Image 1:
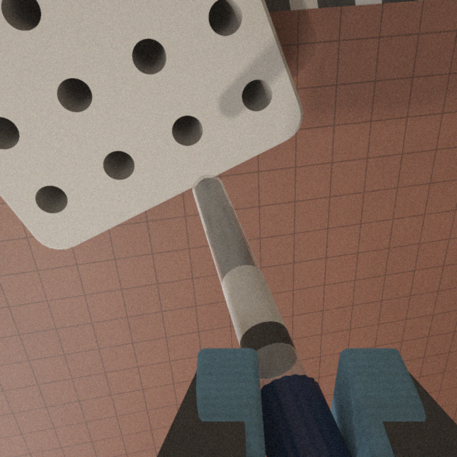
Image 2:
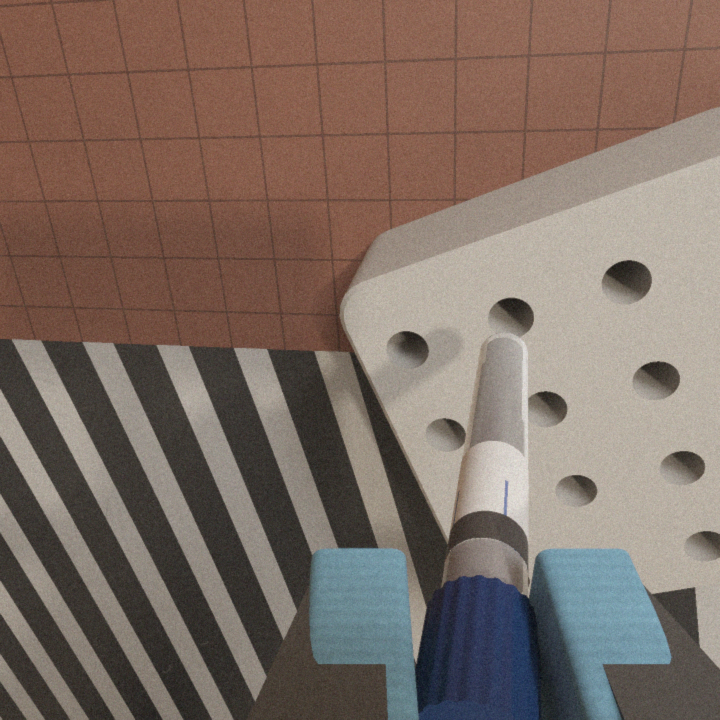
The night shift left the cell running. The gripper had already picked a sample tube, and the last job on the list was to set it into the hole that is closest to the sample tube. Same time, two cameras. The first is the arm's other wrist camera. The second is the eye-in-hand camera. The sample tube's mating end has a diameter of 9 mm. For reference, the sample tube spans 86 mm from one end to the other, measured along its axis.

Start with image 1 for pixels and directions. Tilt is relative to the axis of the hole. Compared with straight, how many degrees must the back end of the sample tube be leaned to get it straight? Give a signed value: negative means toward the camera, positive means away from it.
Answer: -6°

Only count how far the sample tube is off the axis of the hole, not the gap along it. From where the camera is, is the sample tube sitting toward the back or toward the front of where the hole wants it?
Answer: back
